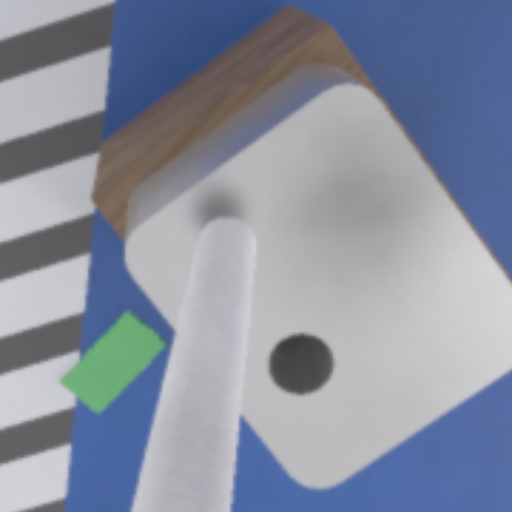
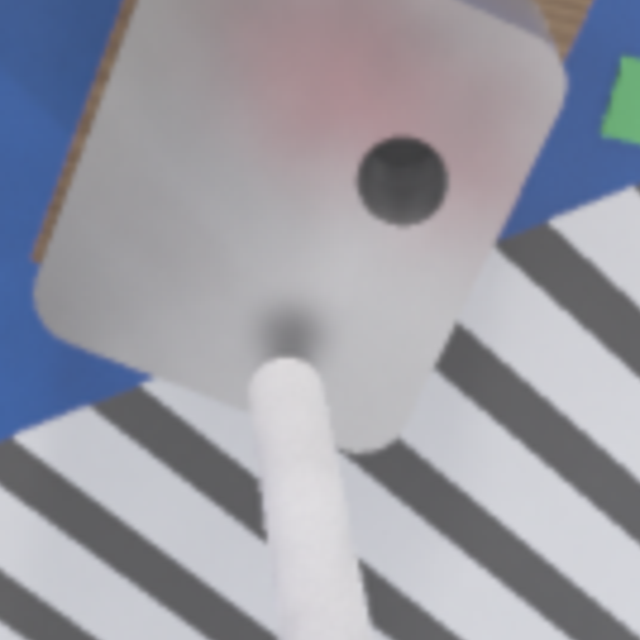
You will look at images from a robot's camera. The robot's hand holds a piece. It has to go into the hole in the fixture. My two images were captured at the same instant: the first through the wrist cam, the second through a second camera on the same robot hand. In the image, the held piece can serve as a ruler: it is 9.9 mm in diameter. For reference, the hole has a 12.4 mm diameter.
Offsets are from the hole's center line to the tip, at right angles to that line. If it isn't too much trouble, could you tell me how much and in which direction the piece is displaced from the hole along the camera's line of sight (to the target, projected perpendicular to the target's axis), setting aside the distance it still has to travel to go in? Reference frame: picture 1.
30.1 mm toward the camera
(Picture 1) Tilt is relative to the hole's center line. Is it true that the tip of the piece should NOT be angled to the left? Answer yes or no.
no
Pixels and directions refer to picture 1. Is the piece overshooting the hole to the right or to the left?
left
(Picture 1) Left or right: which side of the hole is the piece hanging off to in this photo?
left
